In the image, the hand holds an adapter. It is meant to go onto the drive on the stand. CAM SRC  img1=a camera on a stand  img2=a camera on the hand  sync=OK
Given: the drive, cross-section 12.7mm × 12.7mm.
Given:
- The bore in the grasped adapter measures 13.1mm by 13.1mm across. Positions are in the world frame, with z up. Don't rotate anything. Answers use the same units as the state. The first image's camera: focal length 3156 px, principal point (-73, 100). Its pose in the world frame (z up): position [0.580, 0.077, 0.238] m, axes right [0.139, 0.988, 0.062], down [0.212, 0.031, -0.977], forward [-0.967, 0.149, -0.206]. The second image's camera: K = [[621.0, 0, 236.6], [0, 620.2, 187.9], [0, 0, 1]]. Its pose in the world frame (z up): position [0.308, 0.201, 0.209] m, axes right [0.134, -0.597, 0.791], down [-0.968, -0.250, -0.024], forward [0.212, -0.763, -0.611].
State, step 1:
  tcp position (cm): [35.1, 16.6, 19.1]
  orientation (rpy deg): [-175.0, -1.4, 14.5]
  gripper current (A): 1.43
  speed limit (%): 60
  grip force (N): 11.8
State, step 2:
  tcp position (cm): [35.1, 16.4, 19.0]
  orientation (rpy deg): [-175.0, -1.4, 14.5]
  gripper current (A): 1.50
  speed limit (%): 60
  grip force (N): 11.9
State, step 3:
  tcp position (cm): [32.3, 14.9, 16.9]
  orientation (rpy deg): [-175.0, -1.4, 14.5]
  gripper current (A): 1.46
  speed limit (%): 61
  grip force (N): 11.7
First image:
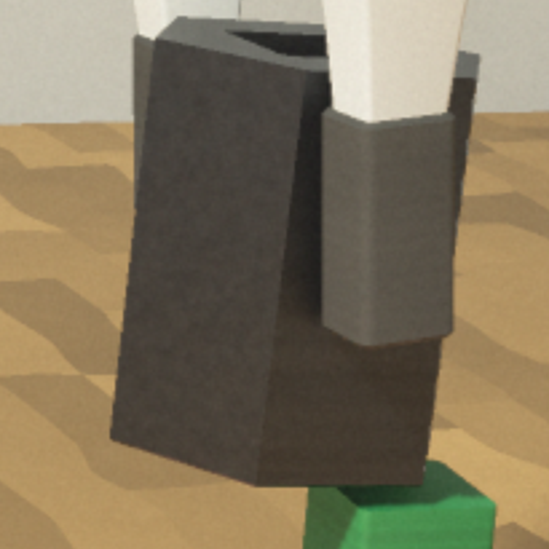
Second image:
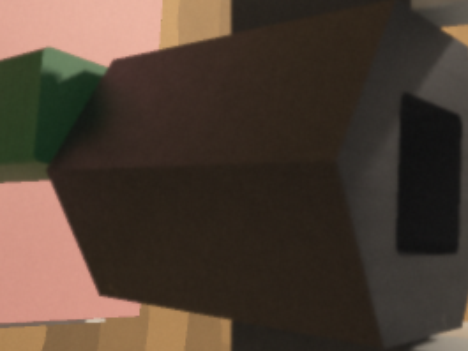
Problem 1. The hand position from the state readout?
[32.3, 14.9, 16.9]
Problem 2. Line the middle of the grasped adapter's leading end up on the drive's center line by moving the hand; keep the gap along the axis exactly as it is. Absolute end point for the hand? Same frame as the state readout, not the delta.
[32.8, 15.9, 16.9]
